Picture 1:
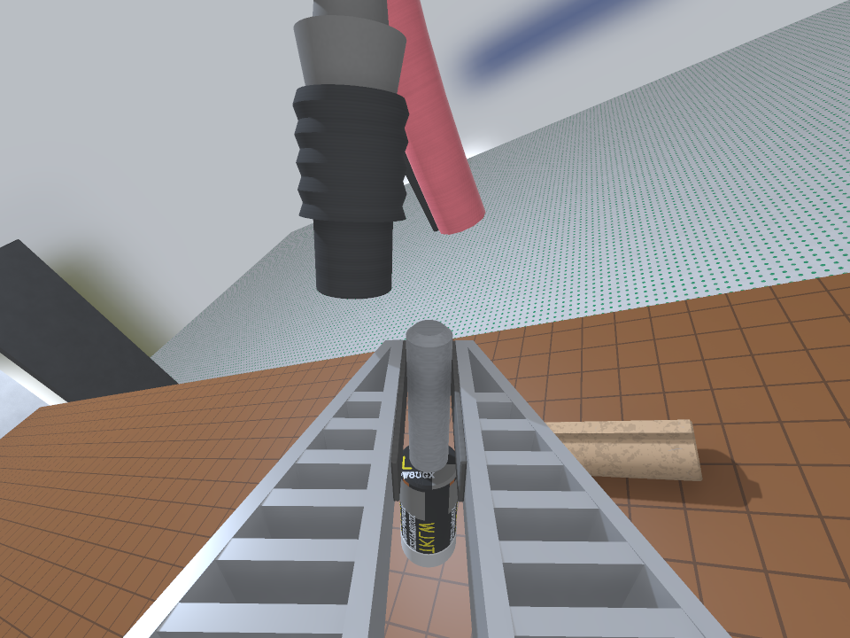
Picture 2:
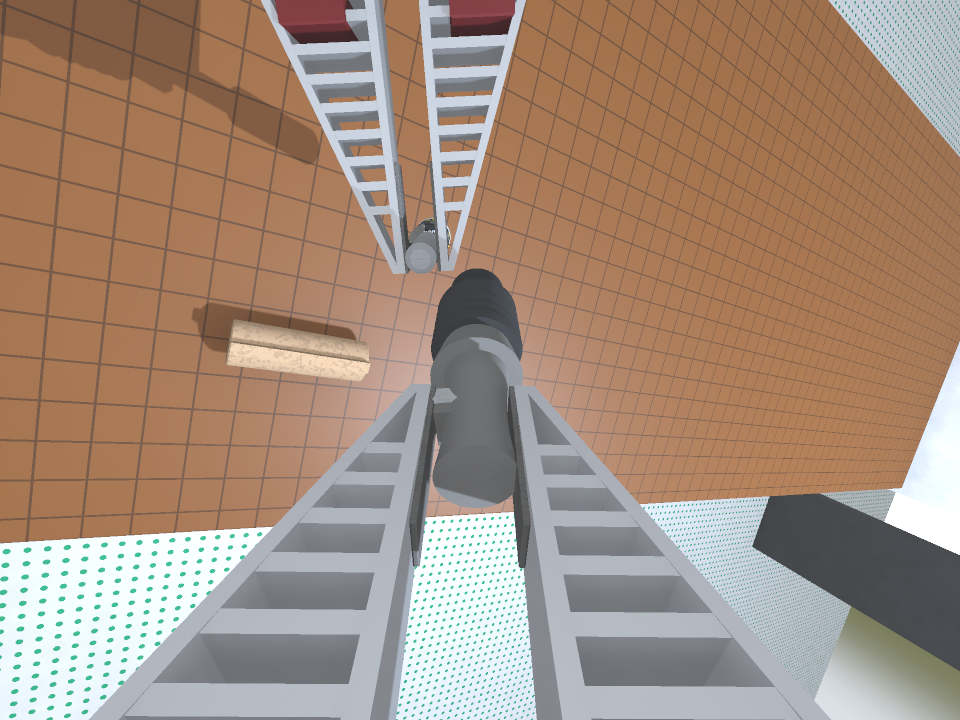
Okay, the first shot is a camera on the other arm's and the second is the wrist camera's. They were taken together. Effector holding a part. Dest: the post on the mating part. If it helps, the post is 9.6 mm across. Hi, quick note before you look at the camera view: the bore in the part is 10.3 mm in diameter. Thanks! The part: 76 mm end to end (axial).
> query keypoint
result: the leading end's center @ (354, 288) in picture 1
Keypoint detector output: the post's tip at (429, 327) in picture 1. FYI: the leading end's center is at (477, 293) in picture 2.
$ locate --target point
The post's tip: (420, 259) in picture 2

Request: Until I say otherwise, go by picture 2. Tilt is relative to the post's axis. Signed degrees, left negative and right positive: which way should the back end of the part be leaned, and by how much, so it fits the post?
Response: +2°
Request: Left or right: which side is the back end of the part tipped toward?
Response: Left
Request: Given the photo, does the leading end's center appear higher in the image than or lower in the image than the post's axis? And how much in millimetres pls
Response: Lower, 10.0 mm
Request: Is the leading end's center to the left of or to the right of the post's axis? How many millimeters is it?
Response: Right, 17.1 mm
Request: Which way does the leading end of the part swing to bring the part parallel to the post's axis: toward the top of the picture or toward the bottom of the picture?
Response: Down
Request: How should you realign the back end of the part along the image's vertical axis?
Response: Tilt it up
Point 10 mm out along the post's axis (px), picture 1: (429, 281)
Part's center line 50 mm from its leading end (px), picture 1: (351, 17)
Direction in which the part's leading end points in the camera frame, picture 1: [-0.05, 0.94, 0.34]
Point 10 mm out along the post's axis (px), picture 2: (417, 264)
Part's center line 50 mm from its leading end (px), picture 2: (476, 385)
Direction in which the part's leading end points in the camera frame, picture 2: [0.00, -0.51, 0.86]
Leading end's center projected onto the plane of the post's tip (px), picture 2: (476, 291)
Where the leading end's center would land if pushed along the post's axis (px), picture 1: (356, 302)
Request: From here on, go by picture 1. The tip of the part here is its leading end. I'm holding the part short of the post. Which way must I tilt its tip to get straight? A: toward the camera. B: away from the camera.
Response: B
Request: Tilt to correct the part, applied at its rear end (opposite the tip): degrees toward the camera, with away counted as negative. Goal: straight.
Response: 9°
